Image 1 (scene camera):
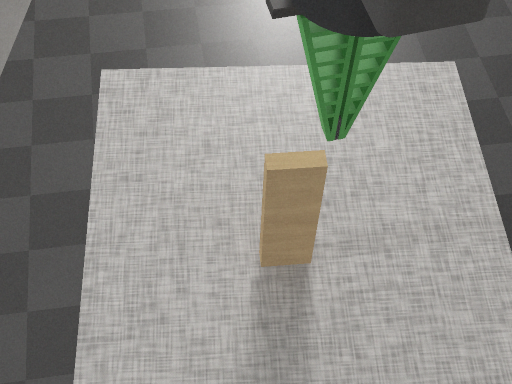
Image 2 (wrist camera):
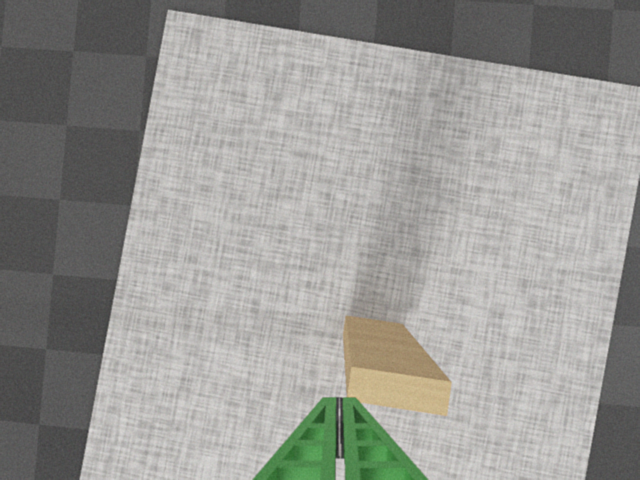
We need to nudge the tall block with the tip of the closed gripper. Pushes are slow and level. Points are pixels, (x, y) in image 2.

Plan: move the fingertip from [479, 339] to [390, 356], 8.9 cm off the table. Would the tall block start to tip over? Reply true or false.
true
